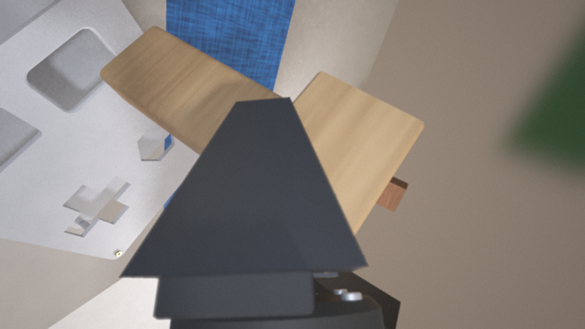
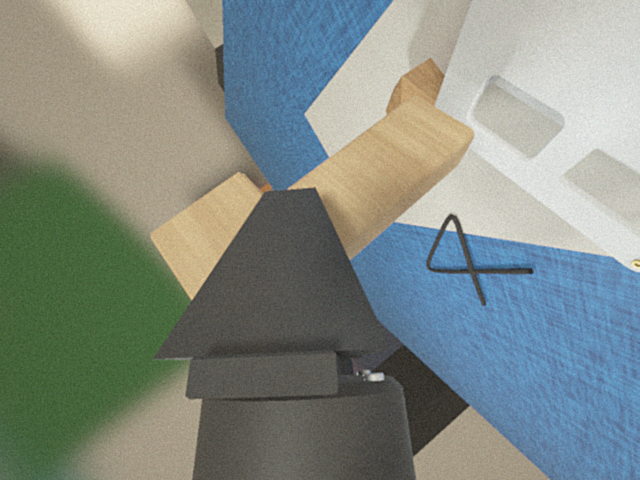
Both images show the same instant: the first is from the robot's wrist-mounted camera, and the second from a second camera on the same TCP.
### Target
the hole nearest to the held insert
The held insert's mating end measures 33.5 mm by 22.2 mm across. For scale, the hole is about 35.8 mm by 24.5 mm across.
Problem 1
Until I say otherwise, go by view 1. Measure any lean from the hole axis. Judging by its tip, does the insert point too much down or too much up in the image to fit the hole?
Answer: up

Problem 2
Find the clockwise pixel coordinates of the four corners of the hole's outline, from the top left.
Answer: [21, 78], [88, 24], [124, 66], [71, 114]

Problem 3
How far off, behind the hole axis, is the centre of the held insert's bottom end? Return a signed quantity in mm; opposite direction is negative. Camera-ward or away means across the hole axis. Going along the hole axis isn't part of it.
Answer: 6

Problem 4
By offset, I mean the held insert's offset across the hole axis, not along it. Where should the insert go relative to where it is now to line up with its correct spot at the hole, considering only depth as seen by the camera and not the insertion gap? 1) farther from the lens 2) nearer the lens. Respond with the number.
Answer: 2

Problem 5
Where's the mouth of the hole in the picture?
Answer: [79, 71]

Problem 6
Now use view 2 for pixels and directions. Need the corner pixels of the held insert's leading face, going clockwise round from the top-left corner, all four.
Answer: [410, 92], [477, 131], [455, 170], [400, 133]

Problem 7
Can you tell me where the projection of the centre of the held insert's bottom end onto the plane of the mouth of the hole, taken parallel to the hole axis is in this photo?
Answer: [478, 100]

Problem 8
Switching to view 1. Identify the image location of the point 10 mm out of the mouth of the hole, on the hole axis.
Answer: [92, 78]

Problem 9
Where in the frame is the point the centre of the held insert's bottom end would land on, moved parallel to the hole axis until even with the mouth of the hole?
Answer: [105, 48]

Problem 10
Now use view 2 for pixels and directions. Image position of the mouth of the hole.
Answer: [509, 119]

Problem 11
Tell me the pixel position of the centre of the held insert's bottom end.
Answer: [433, 133]

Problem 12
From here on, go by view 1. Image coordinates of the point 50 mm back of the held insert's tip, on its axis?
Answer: [221, 117]

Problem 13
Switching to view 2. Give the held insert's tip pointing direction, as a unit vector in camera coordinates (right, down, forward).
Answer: [0.75, -0.63, 0.20]

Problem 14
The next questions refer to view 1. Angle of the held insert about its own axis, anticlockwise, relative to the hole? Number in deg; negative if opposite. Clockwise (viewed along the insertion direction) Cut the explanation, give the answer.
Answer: 2

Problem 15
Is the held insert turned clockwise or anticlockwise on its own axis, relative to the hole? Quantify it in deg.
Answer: Anticlockwise, 2°

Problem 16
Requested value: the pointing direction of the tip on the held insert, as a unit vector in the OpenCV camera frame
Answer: [-0.80, -0.52, 0.30]

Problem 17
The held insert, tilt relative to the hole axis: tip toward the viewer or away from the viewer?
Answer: Toward

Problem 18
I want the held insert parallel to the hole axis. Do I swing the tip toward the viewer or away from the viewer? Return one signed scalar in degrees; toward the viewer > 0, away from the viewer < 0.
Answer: -2

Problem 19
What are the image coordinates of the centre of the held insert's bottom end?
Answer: [143, 66]

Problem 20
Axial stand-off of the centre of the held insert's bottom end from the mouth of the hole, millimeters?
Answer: 28 mm

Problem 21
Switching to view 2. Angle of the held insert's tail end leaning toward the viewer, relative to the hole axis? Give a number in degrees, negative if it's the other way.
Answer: 5

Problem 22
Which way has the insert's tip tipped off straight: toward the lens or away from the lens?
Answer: Away from the lens, by 5°.
